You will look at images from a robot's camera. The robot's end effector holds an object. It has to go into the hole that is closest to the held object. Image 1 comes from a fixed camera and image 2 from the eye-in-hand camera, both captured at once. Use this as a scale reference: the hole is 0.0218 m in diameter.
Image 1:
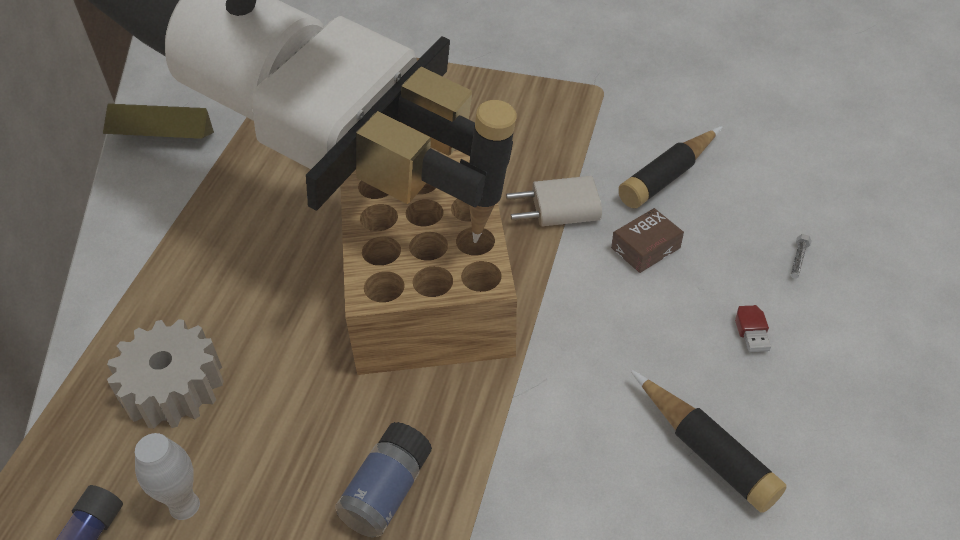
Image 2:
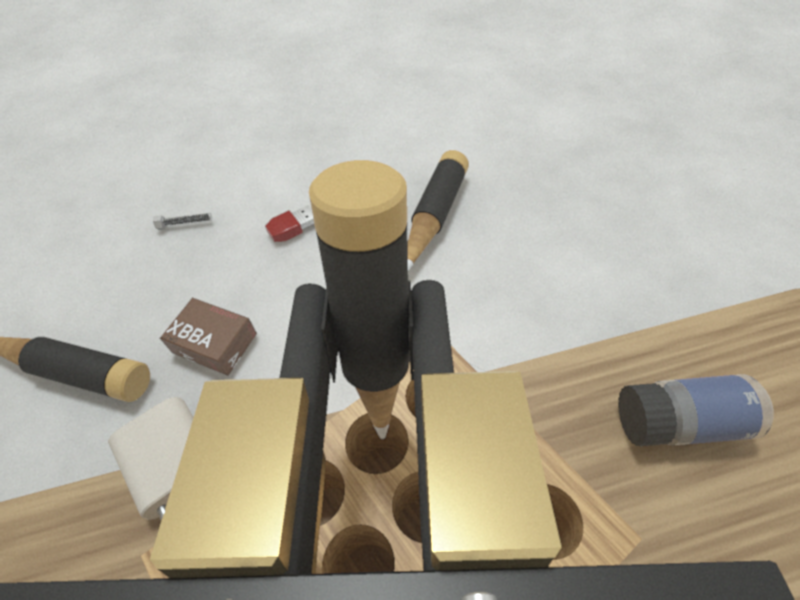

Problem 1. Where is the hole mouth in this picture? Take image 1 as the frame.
(475, 241)
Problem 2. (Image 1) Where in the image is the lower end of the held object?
(475, 241)
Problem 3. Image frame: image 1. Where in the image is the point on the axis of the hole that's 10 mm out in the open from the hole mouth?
(475, 228)
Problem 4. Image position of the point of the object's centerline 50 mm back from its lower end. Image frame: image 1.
(485, 181)
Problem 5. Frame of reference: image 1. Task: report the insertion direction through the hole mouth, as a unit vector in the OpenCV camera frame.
[0.02, 0.66, 0.75]
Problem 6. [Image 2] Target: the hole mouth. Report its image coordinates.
(376, 441)
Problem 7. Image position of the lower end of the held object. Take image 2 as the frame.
(382, 435)
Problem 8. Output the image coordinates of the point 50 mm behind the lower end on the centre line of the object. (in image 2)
(373, 342)
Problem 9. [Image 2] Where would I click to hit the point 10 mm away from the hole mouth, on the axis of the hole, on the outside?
(374, 431)
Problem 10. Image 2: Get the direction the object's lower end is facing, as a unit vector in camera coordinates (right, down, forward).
[0.02, 0.69, 0.72]
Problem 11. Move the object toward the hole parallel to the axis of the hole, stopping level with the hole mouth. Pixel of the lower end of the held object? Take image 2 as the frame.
(382, 437)
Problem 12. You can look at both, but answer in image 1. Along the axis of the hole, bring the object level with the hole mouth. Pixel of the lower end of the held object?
(475, 244)
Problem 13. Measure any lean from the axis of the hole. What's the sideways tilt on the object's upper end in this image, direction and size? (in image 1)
Right, 7°
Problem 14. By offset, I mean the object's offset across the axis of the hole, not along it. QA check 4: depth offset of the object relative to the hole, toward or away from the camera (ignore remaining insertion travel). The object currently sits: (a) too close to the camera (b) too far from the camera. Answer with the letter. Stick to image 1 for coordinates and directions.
a
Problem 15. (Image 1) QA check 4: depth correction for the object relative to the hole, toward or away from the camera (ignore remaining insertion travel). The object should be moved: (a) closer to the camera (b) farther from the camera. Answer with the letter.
b
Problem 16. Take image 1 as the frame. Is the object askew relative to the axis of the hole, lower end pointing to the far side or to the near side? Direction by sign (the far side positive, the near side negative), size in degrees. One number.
+5
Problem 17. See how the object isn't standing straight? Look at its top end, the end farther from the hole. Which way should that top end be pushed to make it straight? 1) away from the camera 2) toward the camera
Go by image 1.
1
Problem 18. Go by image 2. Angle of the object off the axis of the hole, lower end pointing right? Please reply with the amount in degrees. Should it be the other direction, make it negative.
-2
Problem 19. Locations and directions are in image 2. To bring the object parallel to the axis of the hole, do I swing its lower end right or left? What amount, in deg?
Right, 2°
